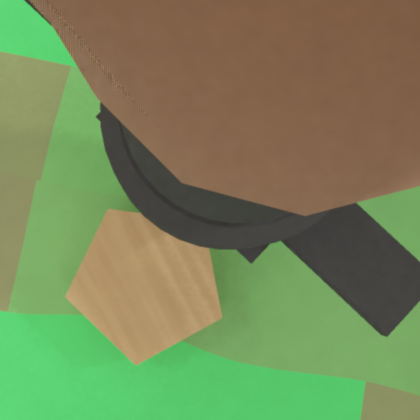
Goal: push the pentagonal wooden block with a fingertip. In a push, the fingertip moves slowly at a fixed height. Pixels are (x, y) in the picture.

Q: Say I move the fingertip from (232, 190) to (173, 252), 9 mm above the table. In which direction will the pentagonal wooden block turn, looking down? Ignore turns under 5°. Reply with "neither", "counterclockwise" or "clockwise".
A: neither
